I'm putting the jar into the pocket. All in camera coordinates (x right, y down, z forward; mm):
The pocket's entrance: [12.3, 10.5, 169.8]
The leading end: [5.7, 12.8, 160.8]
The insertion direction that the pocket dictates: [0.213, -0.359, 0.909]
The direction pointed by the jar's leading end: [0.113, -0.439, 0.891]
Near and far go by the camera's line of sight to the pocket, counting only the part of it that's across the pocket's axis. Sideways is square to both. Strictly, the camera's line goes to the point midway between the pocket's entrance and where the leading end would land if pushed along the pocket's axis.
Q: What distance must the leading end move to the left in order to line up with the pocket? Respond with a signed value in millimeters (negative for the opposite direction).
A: -4.6
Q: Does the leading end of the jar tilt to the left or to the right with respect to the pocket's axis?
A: left
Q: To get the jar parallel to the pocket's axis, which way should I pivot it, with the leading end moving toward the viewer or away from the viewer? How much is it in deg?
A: 3° away
